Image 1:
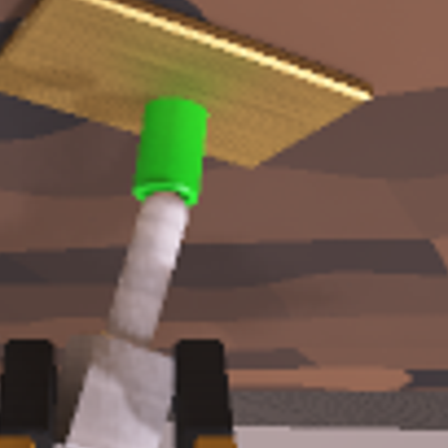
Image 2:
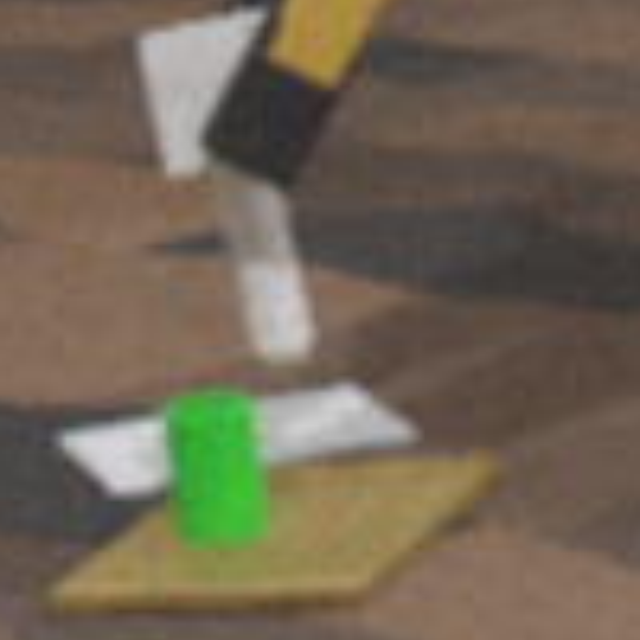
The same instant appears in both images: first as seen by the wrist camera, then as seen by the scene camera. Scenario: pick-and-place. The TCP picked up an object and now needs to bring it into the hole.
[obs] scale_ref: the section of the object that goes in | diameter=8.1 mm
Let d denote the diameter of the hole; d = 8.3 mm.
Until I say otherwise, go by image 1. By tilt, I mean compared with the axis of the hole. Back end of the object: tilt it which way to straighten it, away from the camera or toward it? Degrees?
Toward the camera, 5°
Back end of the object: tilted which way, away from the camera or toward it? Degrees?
Away from the camera, 5°
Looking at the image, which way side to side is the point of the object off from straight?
Right
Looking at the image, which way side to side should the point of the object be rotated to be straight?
Left
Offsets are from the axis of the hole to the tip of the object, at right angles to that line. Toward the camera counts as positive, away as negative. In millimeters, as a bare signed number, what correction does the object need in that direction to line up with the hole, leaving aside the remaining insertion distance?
-11.2
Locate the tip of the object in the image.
(170, 192)
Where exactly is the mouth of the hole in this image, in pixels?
(165, 196)
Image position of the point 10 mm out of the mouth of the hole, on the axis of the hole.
(158, 247)
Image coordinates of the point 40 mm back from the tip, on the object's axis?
(104, 415)
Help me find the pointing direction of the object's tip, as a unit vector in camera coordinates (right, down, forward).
[0.28, -0.92, 0.27]
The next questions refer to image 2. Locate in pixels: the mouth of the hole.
(206, 404)
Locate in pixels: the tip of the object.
(287, 369)
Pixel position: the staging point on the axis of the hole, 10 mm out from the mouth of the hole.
(196, 330)
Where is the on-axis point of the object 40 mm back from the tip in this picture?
(221, 72)
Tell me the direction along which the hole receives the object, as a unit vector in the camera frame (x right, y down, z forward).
[0.13, 0.97, 0.20]
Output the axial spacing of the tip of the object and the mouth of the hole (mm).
3.4 mm
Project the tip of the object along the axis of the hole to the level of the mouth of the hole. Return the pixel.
(290, 393)
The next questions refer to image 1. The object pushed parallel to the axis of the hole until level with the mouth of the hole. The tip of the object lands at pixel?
(172, 174)
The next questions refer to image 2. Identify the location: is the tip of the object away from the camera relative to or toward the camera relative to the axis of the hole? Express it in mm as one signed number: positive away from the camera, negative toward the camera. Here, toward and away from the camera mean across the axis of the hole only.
-0.3
